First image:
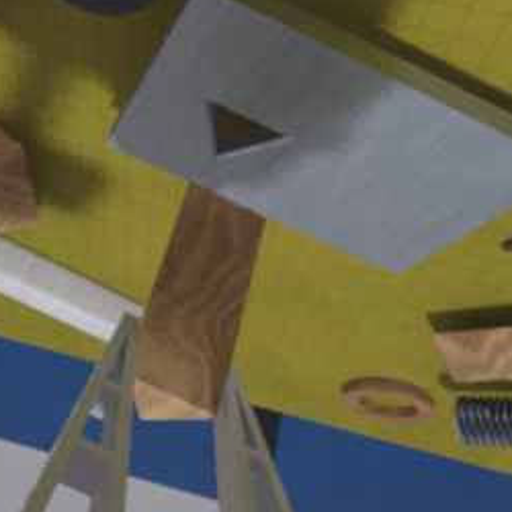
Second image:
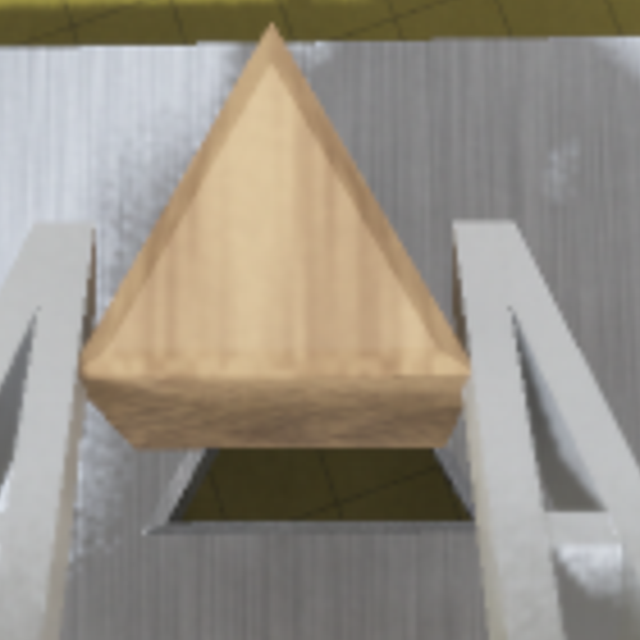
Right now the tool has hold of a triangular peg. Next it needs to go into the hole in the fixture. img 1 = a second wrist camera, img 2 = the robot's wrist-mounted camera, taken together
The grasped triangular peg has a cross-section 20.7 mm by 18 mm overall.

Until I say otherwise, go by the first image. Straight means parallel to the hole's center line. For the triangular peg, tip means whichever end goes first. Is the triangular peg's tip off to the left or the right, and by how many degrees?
The right, 2°

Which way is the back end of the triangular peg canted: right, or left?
It's canted left.

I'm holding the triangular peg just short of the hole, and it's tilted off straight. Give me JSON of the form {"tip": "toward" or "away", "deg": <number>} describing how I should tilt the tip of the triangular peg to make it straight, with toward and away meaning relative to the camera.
{"tip": "toward", "deg": 3}

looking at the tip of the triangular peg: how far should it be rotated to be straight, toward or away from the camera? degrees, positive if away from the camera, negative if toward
-3°

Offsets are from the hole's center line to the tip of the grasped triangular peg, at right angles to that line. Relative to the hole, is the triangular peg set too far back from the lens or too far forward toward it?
Too far back from the lens, 2.0 mm.

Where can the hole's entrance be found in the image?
(236, 134)

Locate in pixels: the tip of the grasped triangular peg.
(218, 207)

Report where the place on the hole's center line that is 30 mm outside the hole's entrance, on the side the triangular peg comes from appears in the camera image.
(212, 230)

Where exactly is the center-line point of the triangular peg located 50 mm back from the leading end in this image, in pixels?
(160, 402)

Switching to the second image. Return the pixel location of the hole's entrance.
(318, 425)

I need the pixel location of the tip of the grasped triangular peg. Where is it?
(289, 356)

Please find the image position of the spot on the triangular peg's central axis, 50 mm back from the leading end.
(272, 254)

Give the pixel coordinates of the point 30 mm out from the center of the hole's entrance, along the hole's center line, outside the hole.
(290, 368)

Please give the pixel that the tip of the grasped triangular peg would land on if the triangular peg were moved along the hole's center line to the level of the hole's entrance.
(309, 399)

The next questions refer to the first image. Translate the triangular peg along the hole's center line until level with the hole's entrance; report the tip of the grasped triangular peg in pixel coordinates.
(235, 138)

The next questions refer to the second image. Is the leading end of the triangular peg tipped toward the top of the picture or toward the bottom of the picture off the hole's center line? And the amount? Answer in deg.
up, 2°

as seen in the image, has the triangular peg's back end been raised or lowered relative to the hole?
it's been lowered.
